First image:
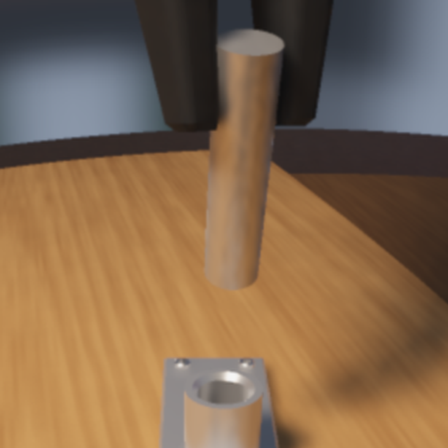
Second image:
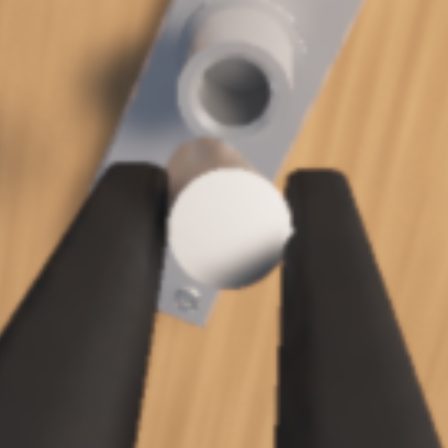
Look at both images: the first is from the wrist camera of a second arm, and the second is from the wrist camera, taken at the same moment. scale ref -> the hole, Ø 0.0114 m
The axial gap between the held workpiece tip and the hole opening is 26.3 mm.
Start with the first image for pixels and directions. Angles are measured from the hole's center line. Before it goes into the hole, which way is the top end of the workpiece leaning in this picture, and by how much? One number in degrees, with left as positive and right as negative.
-2°
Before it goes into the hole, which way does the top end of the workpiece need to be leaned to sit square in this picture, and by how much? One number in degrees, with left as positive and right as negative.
2°
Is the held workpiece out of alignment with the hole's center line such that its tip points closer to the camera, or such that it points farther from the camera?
farther
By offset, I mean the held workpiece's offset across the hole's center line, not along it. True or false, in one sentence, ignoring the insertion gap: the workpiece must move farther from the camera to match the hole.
False, it must not move farther from the camera.
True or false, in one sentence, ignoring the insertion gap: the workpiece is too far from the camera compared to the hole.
True, it is too far from the camera.
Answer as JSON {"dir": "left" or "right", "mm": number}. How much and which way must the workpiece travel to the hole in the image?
{"dir": "left", "mm": 1}
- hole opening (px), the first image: (223, 387)
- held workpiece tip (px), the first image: (231, 272)
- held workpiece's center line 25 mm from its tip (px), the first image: (239, 173)
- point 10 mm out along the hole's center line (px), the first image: (224, 347)
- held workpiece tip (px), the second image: (205, 178)
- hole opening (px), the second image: (234, 95)
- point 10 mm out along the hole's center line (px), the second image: (230, 118)
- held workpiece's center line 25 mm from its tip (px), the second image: (215, 198)
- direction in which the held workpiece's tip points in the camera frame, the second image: [-0.08, -0.08, 0.99]
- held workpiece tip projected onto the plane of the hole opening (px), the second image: (218, 110)
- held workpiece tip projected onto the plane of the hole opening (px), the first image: (228, 380)
